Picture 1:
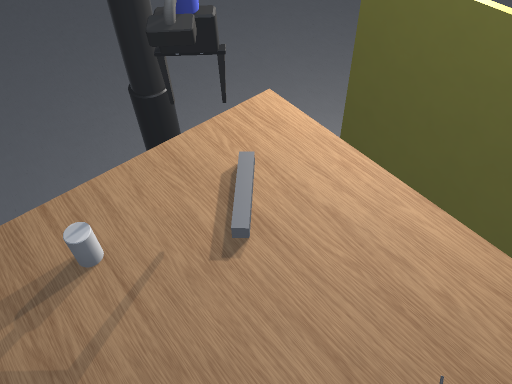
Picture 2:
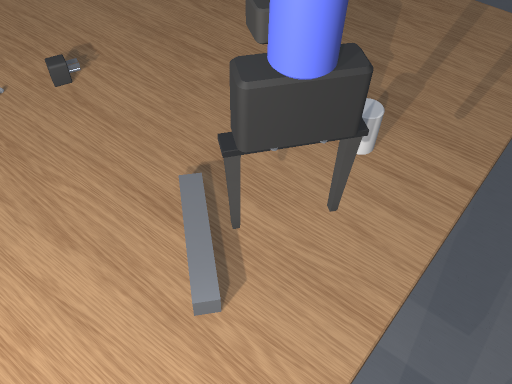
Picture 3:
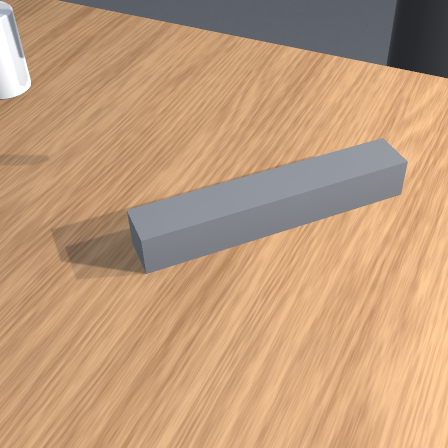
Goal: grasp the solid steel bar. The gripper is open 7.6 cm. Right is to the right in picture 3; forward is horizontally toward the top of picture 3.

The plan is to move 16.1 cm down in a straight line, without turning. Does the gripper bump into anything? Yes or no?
Yes
